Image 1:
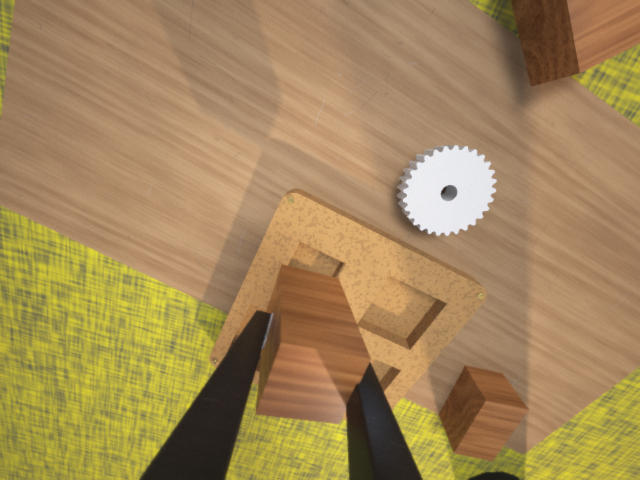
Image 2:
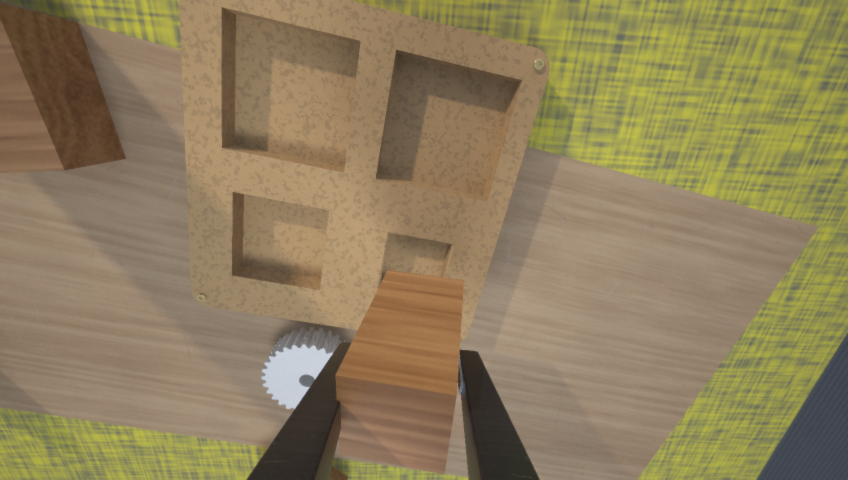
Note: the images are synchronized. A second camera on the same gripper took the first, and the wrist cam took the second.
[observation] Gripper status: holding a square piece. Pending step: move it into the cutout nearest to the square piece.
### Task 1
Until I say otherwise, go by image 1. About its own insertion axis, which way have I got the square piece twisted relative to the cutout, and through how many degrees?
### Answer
Counterclockwise, through 8 degrees.
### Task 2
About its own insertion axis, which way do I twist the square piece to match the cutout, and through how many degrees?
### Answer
Clockwise, through 8 degrees.
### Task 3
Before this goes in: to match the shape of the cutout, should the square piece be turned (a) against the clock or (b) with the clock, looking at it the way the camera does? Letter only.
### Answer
b
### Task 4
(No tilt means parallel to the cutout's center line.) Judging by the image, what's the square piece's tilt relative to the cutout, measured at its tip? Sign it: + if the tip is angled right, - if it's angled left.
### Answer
-10°
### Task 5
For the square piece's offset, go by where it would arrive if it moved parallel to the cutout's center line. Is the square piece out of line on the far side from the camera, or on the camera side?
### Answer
On the camera side, 2 mm.
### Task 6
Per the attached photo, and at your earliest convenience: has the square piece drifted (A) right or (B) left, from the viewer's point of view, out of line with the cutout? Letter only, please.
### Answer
B
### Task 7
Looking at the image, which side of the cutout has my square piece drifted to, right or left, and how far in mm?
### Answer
Left, 3 mm
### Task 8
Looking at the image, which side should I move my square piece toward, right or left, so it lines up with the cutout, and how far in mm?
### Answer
Right, 3 mm
